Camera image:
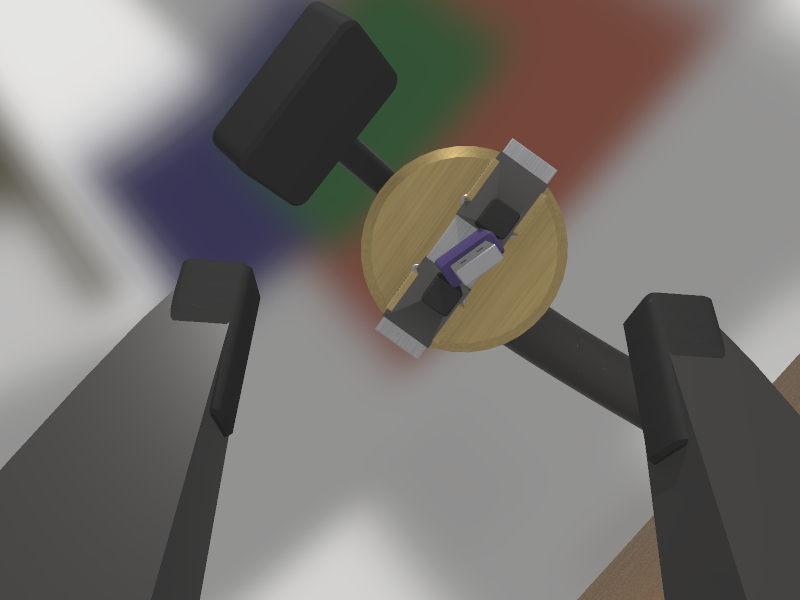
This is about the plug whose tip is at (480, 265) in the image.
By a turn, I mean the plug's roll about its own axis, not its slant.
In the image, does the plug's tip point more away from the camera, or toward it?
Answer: toward

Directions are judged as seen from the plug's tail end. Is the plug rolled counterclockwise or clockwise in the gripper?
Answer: counterclockwise

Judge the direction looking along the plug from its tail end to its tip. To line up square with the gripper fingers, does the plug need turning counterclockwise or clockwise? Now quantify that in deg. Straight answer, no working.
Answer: clockwise, 18.5°
